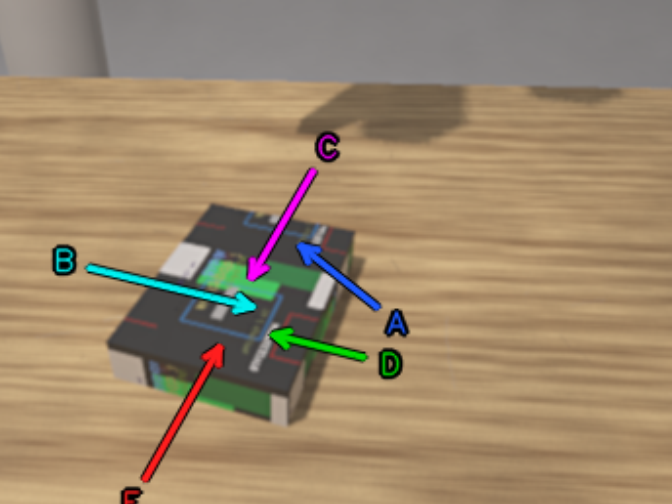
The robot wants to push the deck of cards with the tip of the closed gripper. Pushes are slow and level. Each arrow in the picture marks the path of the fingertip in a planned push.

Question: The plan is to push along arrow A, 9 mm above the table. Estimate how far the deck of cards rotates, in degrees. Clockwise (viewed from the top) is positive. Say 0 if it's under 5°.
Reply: -30

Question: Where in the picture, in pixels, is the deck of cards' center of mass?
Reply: (243, 298)

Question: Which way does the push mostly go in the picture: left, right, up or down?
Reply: left

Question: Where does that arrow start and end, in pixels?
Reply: From (377, 306) to (301, 246)
